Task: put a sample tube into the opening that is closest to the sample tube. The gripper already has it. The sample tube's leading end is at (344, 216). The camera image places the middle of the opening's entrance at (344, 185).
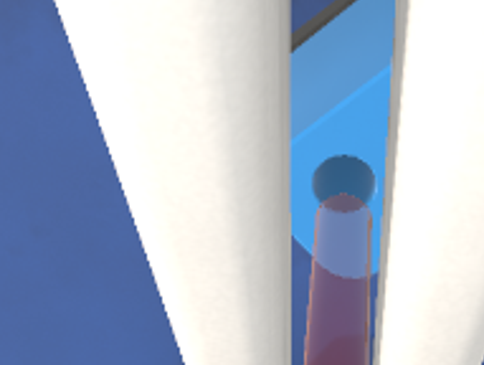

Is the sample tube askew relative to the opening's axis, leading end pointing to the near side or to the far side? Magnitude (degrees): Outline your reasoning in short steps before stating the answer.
If it were straight, the sample tube would be seen about 30° from end-on
It's seen about 32° from end-on
Its back end leans 32 - 30 = 2° to the far side, so its leading end points to the near side
So: 2° to the near side

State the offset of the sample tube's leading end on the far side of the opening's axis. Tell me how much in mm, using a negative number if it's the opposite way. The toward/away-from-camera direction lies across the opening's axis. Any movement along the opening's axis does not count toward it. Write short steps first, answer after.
Leading end at (344, 216), opening at (344, 185)
Gap along the axis ≈ 16.2 mm
Pushed straight in, it lands at (344, 175)
Its miss has a component of 9.7 px to the near side
Scale that way ≈ 4.51 px/mm
Offset = 9.7 / 4.51 = 2.2 mm
So: -2.2

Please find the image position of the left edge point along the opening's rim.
(312, 184)

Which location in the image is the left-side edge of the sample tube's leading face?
(318, 215)

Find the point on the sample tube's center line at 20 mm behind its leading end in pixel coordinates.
(340, 276)

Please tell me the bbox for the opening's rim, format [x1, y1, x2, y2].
[312, 156, 376, 213]
